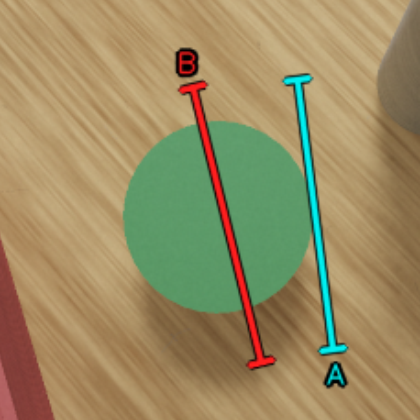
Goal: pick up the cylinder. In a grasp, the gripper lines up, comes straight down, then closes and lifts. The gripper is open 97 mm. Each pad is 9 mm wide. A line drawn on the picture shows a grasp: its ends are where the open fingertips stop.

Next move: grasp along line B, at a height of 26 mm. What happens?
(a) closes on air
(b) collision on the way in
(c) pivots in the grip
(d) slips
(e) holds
e
